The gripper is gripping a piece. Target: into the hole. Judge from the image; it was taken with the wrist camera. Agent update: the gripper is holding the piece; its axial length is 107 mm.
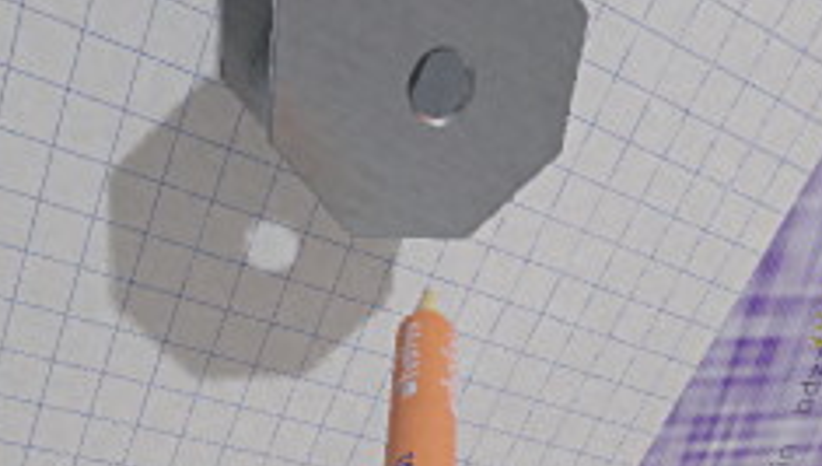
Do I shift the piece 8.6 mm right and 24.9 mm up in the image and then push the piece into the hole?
No. Swing the piece's tail end 21.3 deg right and 4.9 deg down in the image, pivoting on its leading end. Then make that move, and slide it straight in.

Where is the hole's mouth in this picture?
(442, 86)

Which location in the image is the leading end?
(428, 291)

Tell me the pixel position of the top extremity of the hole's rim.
(442, 52)

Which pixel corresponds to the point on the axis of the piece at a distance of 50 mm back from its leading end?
(421, 441)

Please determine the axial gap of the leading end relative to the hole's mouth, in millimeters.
15.8 mm

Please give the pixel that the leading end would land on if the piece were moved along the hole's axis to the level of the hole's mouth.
(395, 251)
